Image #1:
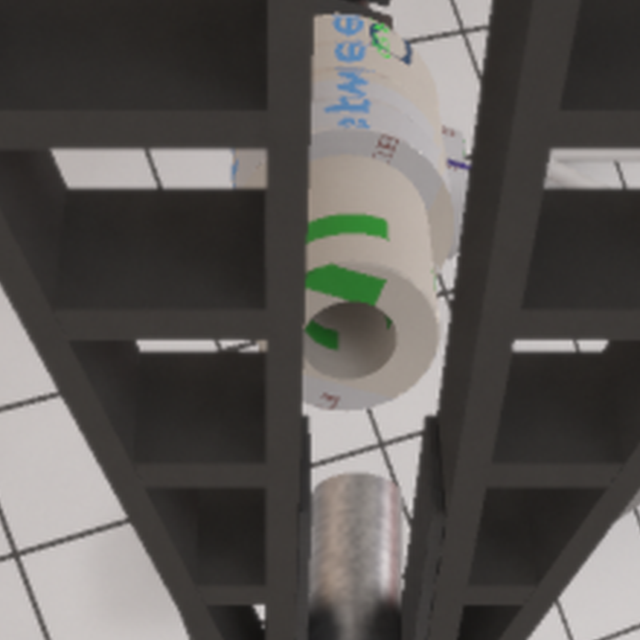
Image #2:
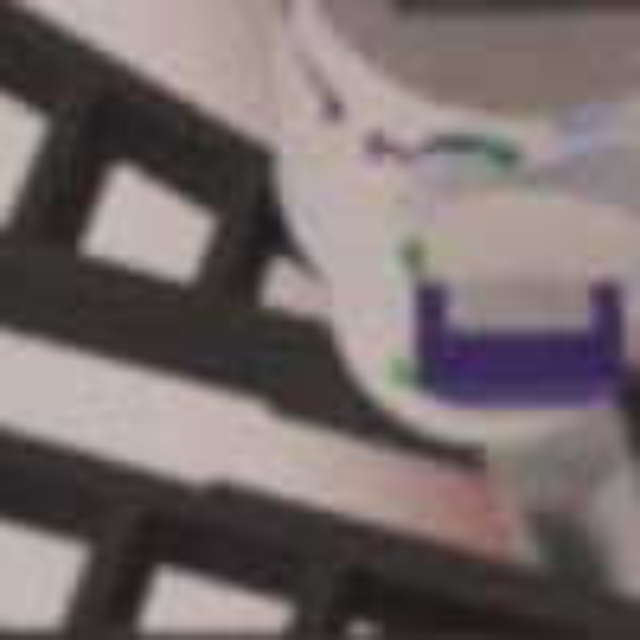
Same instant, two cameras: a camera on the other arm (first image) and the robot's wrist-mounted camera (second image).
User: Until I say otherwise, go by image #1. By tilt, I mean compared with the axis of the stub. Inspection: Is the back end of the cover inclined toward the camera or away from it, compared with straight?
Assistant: The back end is inclined 11° away from the camera.

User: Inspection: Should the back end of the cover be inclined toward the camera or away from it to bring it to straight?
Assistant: The back end should be inclined 11° toward the camera.

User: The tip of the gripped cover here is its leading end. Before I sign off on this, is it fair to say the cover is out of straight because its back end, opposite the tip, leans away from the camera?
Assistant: Yes

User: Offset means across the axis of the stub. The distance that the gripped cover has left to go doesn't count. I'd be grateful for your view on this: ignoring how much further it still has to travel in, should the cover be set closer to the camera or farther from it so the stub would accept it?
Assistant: farther

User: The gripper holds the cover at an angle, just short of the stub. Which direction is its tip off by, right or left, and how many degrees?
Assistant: Right, 4 degrees

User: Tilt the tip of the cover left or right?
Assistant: Left

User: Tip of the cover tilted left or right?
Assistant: Right

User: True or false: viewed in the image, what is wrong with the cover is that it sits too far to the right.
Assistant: False

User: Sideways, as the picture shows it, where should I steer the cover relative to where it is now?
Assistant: Further right

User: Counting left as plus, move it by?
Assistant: -1.4 mm
